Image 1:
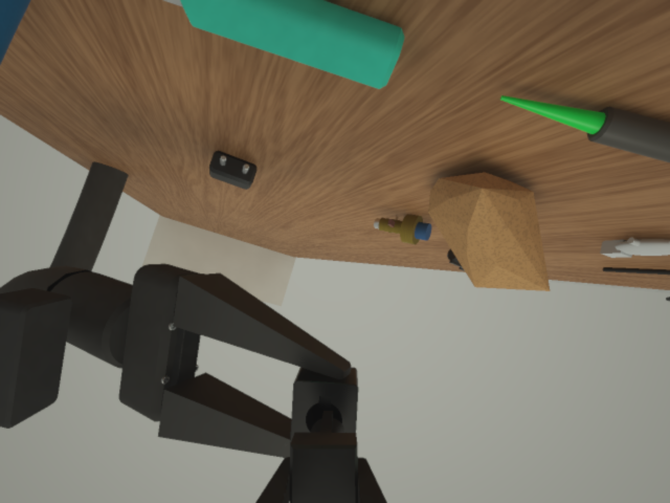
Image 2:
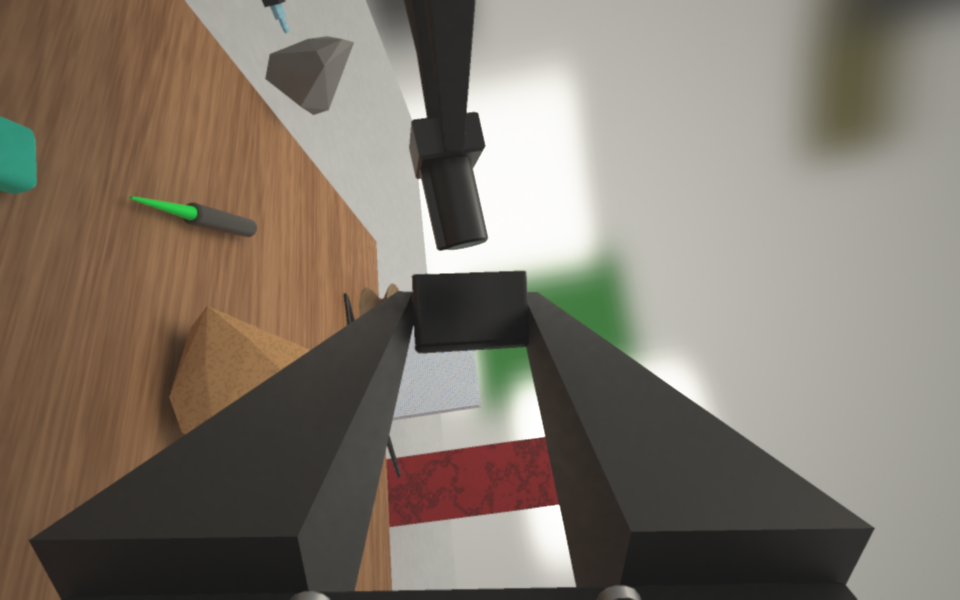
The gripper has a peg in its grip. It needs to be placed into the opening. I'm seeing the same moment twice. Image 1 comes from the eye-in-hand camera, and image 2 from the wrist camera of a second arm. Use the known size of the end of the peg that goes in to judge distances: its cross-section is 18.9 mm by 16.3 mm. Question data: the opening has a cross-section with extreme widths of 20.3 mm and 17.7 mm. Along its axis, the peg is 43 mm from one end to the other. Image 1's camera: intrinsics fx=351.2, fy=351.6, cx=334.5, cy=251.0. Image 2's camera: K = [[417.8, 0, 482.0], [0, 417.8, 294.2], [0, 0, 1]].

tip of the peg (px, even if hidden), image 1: [328, 435]
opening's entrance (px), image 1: [323, 420]
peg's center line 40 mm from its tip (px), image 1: [323, 479]
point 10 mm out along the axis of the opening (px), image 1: [322, 431]
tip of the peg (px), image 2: [467, 245]
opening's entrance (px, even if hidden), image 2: [465, 275]
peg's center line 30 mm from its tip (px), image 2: [448, 163]
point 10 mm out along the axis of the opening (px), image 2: [464, 246]
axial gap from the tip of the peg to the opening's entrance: 11 mm
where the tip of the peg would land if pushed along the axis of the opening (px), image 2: [468, 275]
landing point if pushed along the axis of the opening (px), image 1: [329, 423]
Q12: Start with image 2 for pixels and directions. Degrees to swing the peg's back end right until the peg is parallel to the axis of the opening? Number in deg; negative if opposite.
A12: 10
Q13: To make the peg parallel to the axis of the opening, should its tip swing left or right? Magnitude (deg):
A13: left, 10 deg
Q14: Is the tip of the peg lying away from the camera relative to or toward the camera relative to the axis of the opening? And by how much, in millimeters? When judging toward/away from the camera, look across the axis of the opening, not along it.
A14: away, 3 mm
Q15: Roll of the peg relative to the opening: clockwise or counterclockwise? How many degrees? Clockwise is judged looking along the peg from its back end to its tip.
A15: counterclockwise, 3 deg
